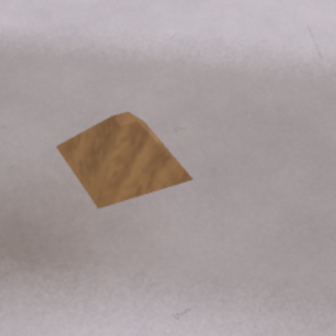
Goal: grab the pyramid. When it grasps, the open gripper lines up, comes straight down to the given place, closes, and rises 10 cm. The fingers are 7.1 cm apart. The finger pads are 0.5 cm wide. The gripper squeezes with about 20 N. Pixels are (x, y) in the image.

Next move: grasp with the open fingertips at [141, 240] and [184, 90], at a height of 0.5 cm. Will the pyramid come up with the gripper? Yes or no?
No
